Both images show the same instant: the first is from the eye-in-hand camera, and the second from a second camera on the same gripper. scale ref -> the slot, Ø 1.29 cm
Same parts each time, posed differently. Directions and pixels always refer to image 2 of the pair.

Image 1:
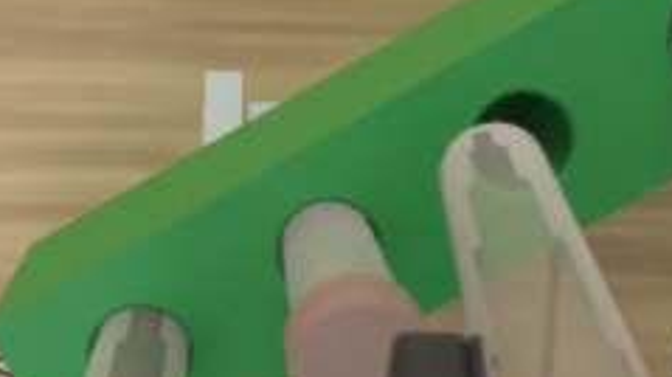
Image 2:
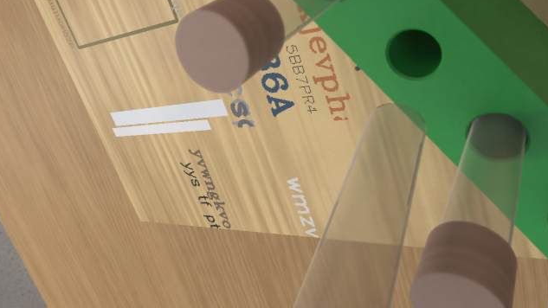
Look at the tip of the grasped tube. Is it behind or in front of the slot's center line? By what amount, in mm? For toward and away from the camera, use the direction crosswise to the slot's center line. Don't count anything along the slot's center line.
behind, 6 mm
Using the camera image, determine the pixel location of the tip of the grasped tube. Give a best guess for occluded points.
(396, 125)
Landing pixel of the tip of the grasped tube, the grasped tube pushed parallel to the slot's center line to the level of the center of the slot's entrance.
(420, 82)

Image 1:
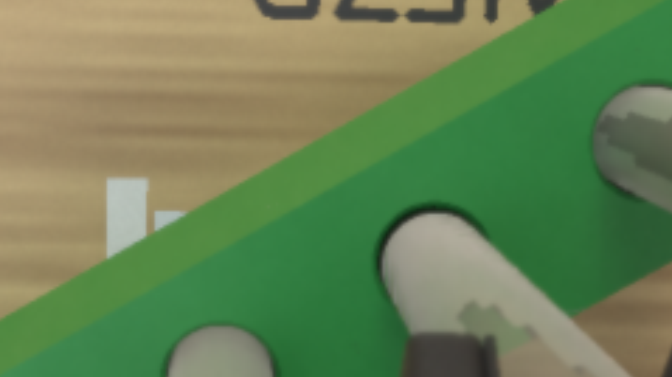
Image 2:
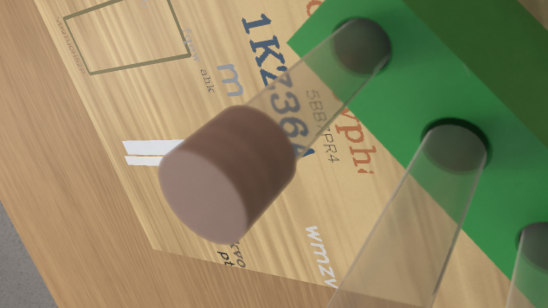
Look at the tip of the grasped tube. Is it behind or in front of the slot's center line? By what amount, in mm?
0 mm
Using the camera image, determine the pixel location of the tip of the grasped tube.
(454, 148)
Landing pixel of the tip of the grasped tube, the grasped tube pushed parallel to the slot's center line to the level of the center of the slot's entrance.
(455, 146)

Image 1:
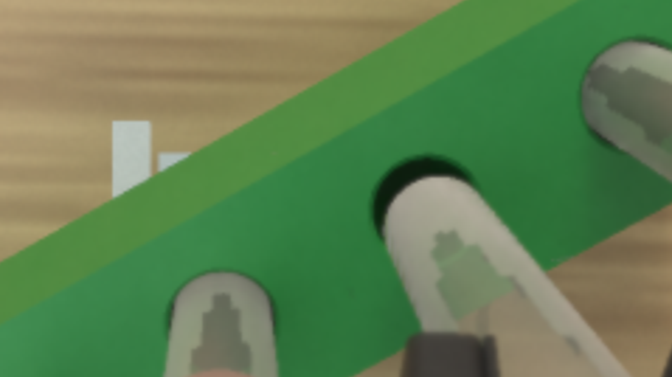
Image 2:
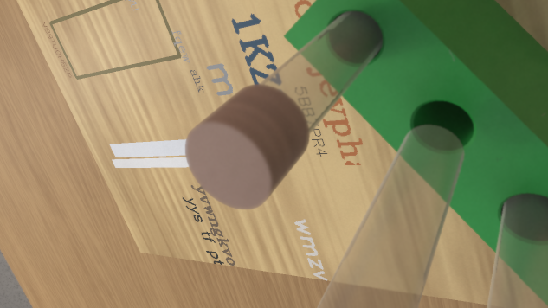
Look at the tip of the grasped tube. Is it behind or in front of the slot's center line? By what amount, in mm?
0 mm
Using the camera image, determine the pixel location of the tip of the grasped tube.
(433, 148)
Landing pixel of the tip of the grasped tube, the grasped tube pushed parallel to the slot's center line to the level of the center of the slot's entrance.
(442, 127)

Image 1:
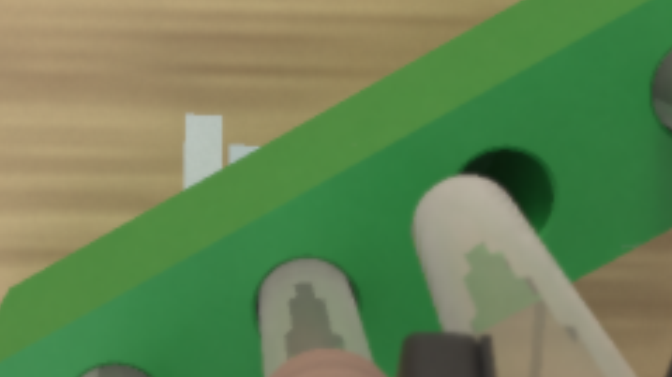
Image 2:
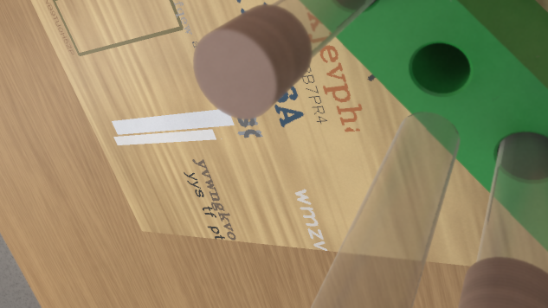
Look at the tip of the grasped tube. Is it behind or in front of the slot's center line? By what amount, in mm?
behind, 7 mm
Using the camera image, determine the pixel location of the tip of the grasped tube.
(429, 134)
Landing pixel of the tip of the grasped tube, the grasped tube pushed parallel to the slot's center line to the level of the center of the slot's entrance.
(445, 98)

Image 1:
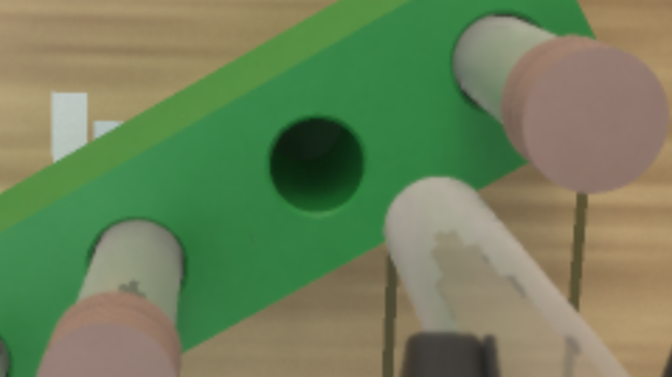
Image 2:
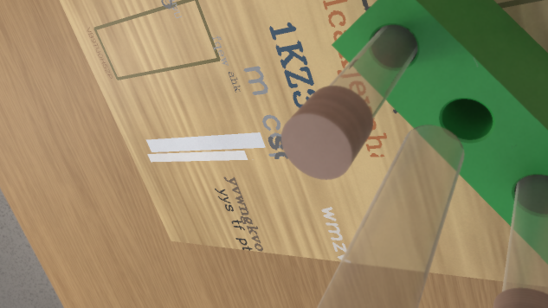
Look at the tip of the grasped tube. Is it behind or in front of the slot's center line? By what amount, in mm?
in front, 11 mm
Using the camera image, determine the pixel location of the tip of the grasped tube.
(433, 148)
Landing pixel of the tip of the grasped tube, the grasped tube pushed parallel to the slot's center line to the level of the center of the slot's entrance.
(461, 81)

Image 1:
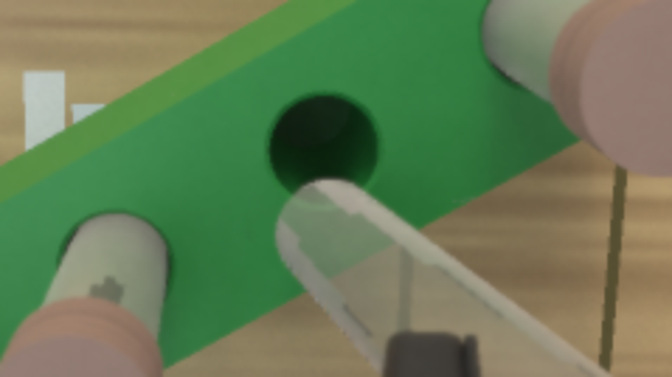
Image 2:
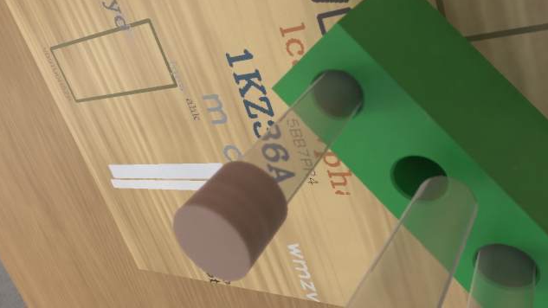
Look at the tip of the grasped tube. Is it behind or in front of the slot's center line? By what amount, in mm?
in front, 4 mm
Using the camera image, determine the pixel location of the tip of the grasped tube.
(447, 200)
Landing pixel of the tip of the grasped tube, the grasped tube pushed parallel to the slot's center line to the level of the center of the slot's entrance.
(454, 179)
